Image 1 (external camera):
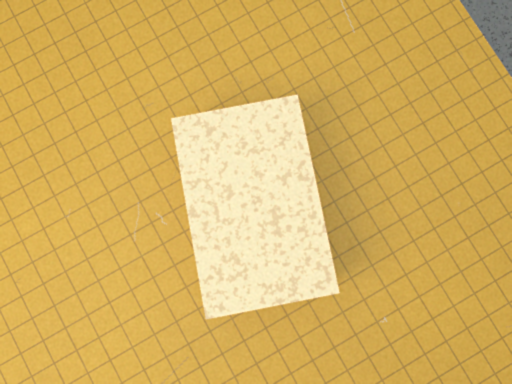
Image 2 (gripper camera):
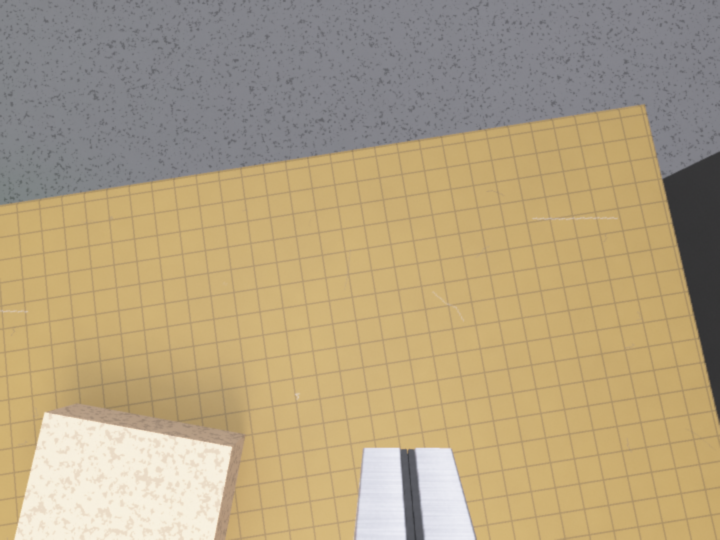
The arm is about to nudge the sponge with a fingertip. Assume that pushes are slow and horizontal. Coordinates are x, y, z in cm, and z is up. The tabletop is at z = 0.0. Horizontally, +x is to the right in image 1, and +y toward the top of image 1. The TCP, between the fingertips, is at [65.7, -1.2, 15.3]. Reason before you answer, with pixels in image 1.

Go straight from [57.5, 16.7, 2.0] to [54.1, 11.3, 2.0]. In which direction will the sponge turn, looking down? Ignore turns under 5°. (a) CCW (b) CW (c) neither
Center of mass: [253, 205]
Path: [272, 63] to [203, 164]
Looking along the push, its line passes 3.2 cm right of the center of mass.
Pushing on the right turns it counterclockwise.
Answer: a
